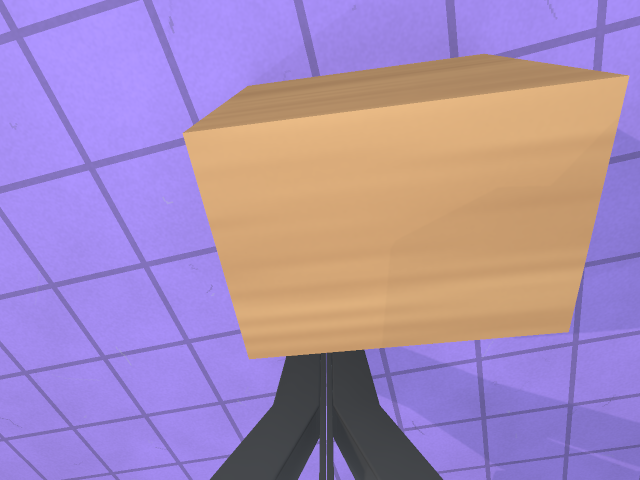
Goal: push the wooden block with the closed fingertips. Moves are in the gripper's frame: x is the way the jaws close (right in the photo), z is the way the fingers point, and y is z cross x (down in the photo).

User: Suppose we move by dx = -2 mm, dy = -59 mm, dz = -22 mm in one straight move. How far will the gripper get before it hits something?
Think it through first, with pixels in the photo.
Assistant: Path of the gripper's tip: (326, 362) to (311, 172)
Height above the table: 6 mm to 28 mm
After 31 mm, a finger hits the wooden block at (265, 284).
Answer: About 31 mm
